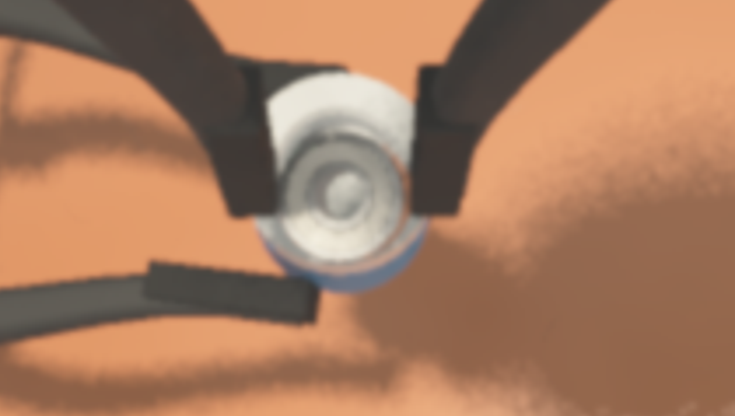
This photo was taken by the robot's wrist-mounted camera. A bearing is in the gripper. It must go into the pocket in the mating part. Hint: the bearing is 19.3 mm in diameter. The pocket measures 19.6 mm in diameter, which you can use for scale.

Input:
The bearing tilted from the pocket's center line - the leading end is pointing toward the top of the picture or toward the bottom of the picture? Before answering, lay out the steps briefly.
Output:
Leading end at (349, 197)
10 mm back along its center line: (334, 195)
If it were straight, that would be at (349, 181)
The difference has a component of 13.4 px toward the bottom of the picture
At about 6.72 px/mm, that's 13.4 / 6.72 = 2.0 mm
Its tail end leans asin(2.0 / 10) = 12° that way, so its leading end points toward the top of the picture
Answer: up
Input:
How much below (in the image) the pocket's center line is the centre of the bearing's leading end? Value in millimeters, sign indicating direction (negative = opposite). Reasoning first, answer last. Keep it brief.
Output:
Leading end at (349, 197), pocket at (338, 168)
Gap along the axis ≈ 17.6 mm
Pushed straight in, it lands at (351, 221)
Its miss has a component of 54.0 px toward the bottom of the picture
Scale that way ≈ 5.83 px/mm
Offset = 54.0 / 5.83 = 9.3 mm
Answer: 9.3
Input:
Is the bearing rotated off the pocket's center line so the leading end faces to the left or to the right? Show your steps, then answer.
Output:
Leading end at (349, 197)
10 mm back along its center line: (334, 195)
If it were straight, that would be at (349, 181)
The difference has a component of 15.2 px to the left
At about 6.93 px/mm, that's 15.2 / 6.93 = 2.2 mm
Its tail end leans asin(2.2 / 10) = 13° that way, so its leading end points to the right
Answer: right
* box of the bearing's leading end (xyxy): [289, 134, 411, 260]
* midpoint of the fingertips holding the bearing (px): (343, 188)
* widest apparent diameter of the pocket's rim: 116 px
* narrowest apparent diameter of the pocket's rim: 112 px
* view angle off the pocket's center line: 15°
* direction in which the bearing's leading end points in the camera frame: [0.22, 0.02, 0.98]
